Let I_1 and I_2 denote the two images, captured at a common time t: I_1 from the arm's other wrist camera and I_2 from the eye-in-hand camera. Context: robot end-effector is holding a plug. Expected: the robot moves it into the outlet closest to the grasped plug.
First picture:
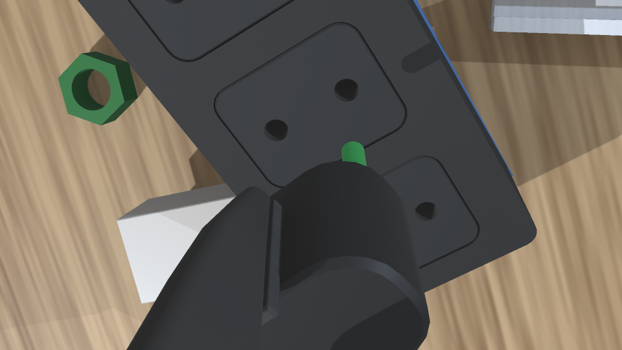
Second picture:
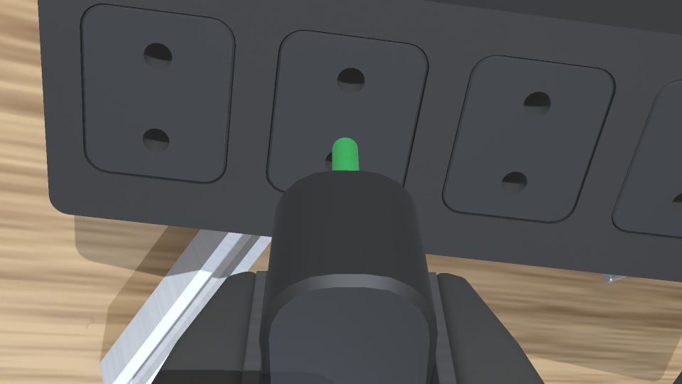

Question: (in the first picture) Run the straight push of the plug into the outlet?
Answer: No. Roll the plug 7 degrees clockwise, as seen from its back end. Then slide it straight in.

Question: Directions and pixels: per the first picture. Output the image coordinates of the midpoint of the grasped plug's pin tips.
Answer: (313, 177)

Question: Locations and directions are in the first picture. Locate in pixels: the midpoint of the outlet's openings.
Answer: (310, 110)

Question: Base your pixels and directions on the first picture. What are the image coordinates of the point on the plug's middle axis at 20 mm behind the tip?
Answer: (315, 237)

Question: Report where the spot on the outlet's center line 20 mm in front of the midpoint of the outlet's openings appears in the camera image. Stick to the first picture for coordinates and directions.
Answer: (311, 153)

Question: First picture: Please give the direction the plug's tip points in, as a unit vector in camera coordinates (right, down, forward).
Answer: [-0.01, -0.51, 0.86]

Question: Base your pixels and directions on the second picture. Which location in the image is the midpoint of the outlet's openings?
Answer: (344, 122)

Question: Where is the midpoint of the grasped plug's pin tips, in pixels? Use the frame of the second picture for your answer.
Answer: (344, 194)

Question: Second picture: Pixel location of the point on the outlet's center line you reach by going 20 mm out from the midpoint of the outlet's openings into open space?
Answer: (345, 169)

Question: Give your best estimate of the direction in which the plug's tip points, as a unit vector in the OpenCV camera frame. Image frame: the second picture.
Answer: [-0.01, -0.51, 0.86]

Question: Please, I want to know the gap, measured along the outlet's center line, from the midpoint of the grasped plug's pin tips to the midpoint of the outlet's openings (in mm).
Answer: 29.1

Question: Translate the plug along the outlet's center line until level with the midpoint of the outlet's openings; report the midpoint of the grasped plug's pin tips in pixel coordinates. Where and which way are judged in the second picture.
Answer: (342, 122)

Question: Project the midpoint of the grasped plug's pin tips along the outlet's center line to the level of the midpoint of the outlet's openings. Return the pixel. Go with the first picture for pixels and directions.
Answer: (312, 111)
